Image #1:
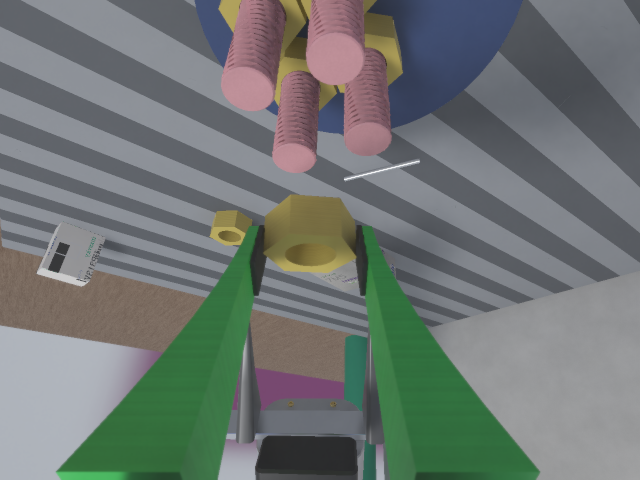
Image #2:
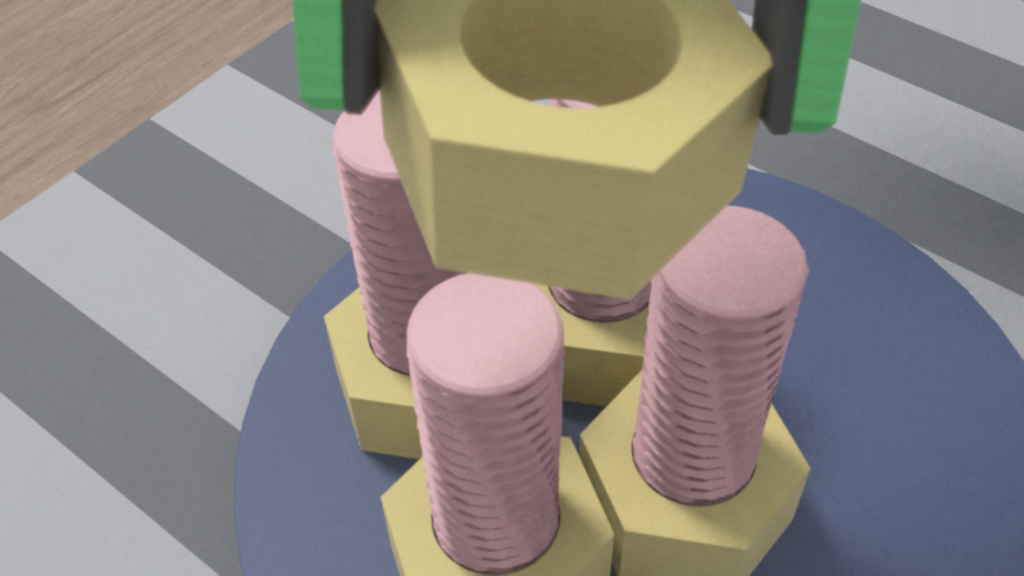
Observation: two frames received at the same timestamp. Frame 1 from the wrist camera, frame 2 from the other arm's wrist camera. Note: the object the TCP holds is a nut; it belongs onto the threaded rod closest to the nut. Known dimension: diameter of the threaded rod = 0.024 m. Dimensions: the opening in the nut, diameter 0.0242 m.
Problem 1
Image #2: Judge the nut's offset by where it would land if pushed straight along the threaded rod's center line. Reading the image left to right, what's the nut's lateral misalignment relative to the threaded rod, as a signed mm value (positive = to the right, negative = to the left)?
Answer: +11 mm
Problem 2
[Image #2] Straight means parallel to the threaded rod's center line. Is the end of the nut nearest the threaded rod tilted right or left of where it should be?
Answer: left
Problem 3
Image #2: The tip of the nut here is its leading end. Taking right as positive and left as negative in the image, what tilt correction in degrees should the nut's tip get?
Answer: 3°
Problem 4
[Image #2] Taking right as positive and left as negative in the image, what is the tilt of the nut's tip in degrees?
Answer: -3°
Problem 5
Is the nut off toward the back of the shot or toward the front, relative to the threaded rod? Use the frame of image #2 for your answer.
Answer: Toward the front
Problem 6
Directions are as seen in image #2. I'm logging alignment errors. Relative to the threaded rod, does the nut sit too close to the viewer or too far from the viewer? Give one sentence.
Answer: It sits too close to the viewer.
